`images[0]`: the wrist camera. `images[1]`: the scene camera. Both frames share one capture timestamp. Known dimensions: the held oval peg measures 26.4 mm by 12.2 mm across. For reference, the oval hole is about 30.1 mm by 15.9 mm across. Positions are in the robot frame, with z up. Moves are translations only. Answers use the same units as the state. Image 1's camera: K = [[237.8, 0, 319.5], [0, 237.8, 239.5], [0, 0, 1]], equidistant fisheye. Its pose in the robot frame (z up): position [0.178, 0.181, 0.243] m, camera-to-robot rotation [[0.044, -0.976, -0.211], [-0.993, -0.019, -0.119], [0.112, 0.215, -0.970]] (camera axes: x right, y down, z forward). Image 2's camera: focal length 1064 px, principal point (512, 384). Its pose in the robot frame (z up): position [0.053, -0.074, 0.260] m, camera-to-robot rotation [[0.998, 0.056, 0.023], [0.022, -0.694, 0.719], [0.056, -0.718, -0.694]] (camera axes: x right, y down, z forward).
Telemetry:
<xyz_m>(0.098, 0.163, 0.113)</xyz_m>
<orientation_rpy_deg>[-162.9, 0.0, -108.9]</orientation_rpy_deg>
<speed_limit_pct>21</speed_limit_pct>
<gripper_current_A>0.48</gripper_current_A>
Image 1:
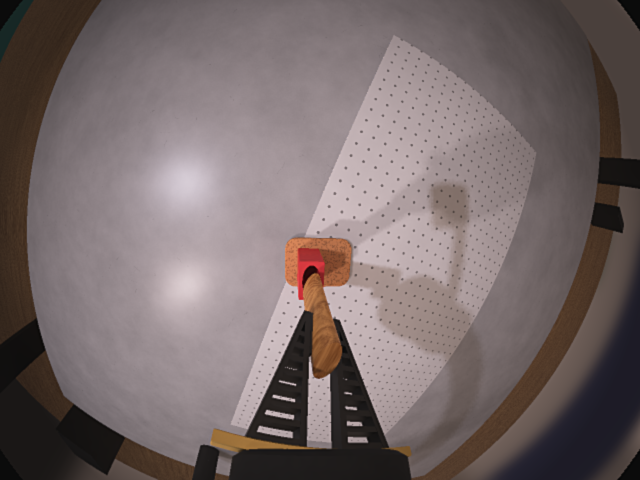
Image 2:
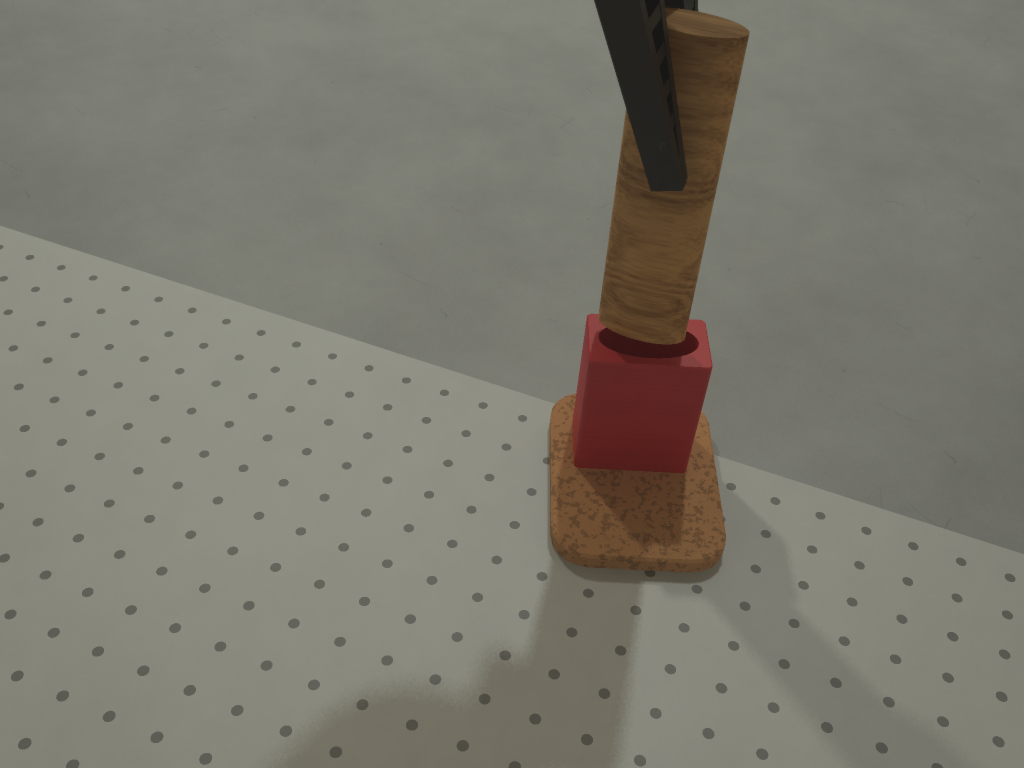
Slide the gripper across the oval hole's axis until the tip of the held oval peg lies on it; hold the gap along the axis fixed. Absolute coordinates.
(0.101, 0.163, 0.113)
